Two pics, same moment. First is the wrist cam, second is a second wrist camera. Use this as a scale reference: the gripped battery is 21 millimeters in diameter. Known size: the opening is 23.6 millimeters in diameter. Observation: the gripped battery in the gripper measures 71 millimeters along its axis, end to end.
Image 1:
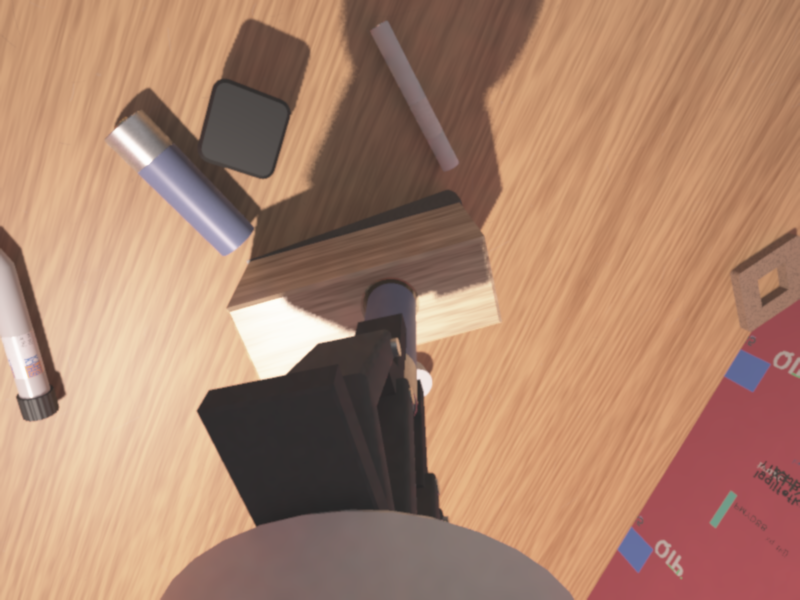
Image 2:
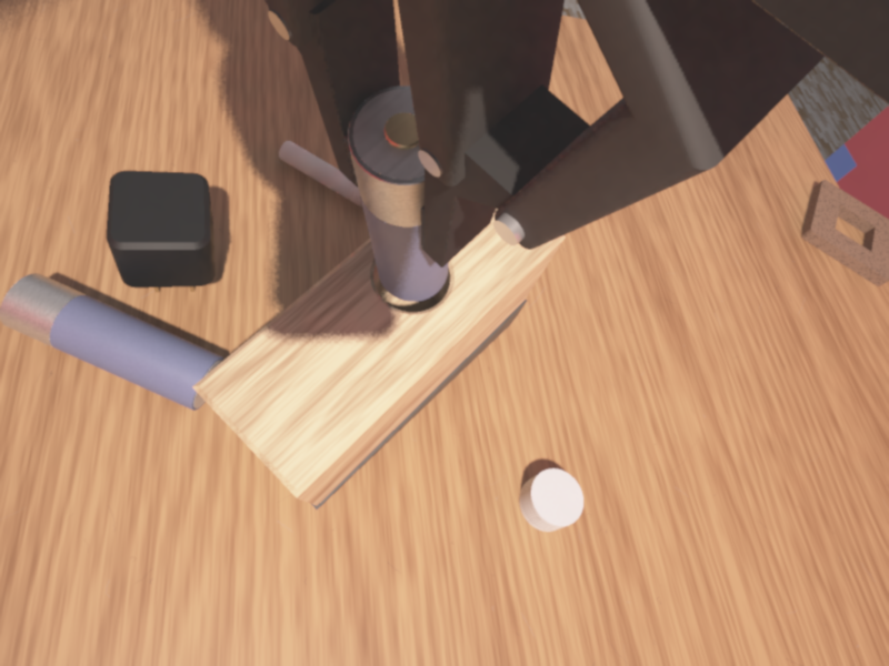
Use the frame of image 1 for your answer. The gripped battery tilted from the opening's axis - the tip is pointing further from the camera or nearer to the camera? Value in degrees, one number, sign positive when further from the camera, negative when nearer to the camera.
-0.1
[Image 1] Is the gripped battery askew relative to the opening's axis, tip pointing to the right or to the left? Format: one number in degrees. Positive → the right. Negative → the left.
+6.2
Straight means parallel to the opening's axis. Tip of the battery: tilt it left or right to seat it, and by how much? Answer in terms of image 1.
Left by 6.2°
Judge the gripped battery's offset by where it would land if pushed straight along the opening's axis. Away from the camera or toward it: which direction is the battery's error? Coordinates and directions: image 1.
Toward the camera.
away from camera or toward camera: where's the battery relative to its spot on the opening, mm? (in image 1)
toward camera, 0.8 mm
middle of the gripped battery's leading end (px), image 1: (391, 305)
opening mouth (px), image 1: (390, 304)
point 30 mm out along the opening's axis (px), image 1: (395, 338)
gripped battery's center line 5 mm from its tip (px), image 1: (391, 310)
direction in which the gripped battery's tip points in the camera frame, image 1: [0.02, -0.44, 0.90]
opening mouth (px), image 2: (412, 275)
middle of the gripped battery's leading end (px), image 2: (413, 268)
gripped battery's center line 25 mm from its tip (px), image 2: (410, 234)
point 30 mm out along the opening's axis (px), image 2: (419, 226)
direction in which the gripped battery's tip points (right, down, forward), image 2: [-0.03, 0.25, 0.97]
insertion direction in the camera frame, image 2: [-0.11, 0.32, 0.94]
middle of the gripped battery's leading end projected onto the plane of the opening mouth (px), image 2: (412, 272)
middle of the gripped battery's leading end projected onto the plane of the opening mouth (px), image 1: (391, 303)
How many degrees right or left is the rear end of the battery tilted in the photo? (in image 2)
4.2° left.
